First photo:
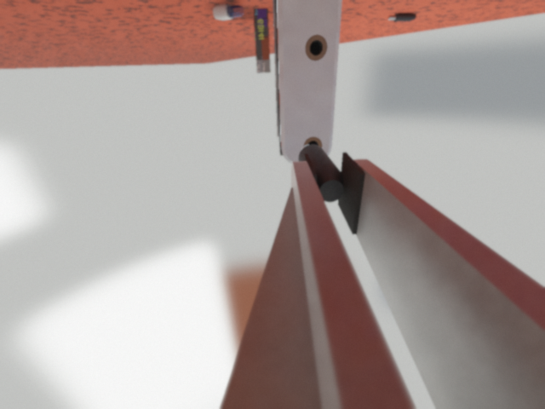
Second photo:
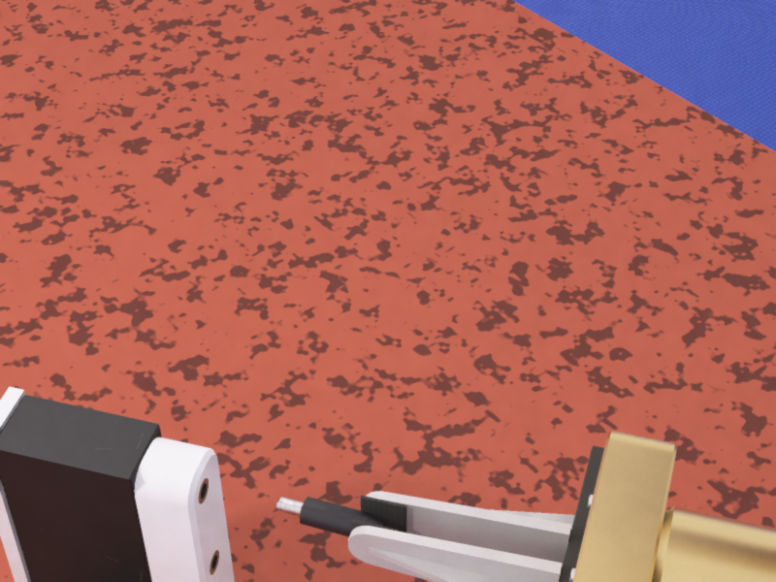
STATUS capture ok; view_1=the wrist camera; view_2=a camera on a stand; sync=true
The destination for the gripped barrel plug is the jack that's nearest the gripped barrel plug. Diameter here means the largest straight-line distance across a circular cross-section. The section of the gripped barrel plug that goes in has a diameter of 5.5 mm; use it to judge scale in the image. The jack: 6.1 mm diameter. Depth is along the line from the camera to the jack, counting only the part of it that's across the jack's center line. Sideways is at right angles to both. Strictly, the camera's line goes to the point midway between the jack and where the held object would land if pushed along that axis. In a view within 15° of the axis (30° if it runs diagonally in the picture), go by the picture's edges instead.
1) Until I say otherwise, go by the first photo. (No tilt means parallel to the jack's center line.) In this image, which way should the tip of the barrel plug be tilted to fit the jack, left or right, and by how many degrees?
Right, 2 degrees
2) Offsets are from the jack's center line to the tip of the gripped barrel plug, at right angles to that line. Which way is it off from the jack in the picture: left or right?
Left
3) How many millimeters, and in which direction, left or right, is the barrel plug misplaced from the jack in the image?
3.3 mm, left
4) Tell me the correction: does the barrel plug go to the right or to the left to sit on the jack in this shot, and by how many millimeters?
To the right, 3.3 millimeters
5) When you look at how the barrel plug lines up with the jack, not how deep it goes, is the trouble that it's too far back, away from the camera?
No
